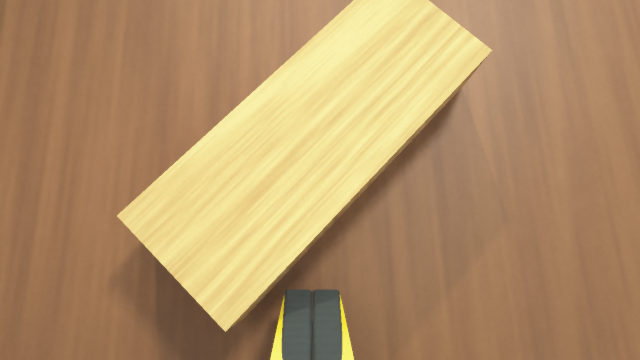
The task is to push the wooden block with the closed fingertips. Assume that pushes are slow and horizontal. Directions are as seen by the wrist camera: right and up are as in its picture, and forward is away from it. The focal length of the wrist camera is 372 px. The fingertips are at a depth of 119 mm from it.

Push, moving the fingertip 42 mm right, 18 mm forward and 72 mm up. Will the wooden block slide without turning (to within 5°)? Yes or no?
No
